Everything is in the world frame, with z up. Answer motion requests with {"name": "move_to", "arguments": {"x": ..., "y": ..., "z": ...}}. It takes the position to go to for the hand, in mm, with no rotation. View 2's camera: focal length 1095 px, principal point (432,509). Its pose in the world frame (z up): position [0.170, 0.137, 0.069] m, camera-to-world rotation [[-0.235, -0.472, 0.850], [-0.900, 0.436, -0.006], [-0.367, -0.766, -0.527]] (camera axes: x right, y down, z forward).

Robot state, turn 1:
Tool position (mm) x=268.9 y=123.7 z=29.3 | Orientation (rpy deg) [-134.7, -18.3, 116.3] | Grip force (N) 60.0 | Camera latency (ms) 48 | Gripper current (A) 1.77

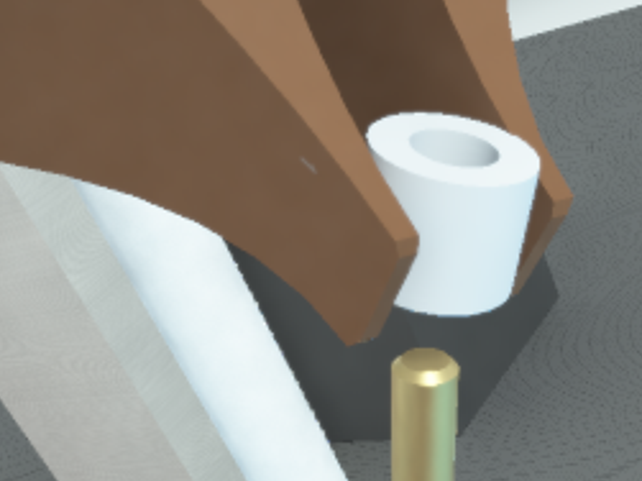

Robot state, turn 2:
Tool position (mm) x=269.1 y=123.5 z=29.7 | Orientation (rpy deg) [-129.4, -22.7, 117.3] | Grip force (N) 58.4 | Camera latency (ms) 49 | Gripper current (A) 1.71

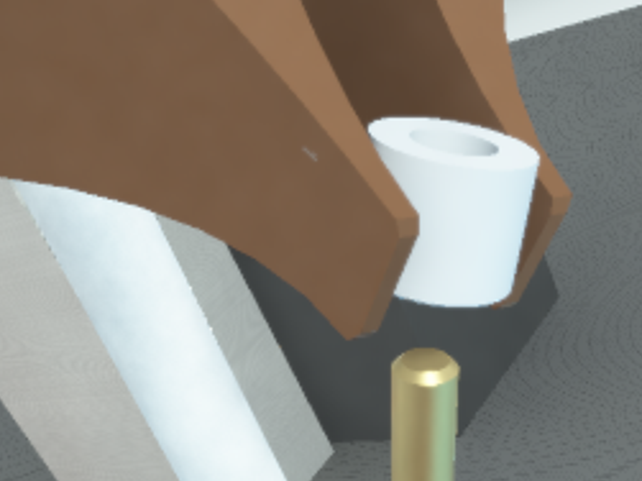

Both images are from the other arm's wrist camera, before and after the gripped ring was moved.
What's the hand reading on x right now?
269.1 mm
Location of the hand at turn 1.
x=268.9 y=123.7 z=29.3
